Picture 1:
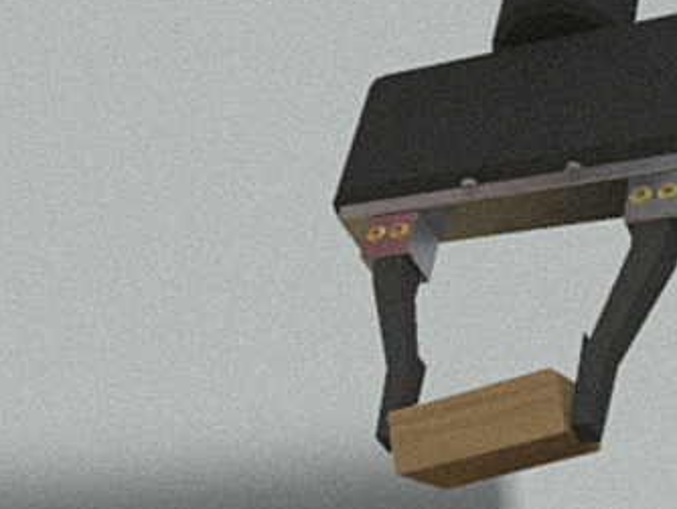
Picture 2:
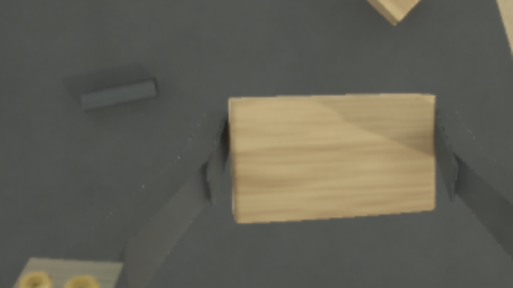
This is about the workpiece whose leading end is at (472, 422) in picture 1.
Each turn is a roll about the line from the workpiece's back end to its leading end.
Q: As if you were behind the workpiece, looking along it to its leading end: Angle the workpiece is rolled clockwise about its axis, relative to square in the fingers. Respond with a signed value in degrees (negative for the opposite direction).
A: 11
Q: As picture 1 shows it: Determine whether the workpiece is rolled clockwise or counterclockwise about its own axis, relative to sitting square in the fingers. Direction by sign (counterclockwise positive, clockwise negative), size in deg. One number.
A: 11
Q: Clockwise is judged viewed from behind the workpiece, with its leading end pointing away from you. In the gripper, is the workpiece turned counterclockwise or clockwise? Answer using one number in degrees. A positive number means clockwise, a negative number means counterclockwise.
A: 11
